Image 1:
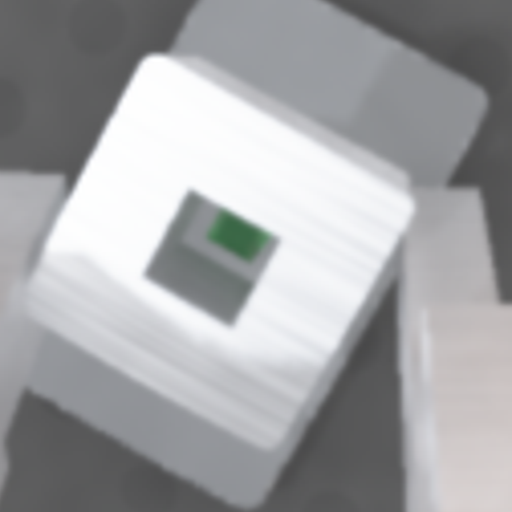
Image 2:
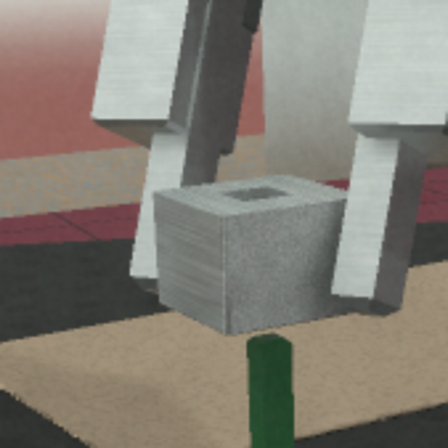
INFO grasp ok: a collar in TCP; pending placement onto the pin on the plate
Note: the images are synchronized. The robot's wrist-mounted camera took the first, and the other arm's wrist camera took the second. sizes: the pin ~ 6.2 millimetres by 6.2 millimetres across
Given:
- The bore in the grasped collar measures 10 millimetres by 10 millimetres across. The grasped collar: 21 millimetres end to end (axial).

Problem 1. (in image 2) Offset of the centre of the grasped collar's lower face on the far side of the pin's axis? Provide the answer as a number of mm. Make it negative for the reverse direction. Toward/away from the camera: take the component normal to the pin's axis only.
-0.6
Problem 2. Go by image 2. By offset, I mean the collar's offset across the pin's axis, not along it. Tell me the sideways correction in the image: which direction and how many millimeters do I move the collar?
Right, 1.6 mm
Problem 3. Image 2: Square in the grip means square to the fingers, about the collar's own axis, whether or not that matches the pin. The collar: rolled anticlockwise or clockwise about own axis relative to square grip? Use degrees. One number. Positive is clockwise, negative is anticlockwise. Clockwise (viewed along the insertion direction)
27
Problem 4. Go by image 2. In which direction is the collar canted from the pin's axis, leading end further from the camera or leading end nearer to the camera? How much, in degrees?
0°
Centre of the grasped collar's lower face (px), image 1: [240, 225]
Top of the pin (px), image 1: [239, 229]
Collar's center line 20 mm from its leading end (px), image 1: [211, 256]
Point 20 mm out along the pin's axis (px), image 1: [211, 260]
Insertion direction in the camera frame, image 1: [0.02, 0.05, 1.00]
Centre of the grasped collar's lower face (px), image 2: [259, 307]
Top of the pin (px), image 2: [269, 336]
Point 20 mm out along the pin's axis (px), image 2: [265, 229]
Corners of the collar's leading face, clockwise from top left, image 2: [156, 302], [288, 280], [366, 311], [226, 337]
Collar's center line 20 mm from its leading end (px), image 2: [255, 197]
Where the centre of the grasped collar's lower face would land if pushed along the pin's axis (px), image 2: [260, 338]
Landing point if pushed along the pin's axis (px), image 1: [247, 217]
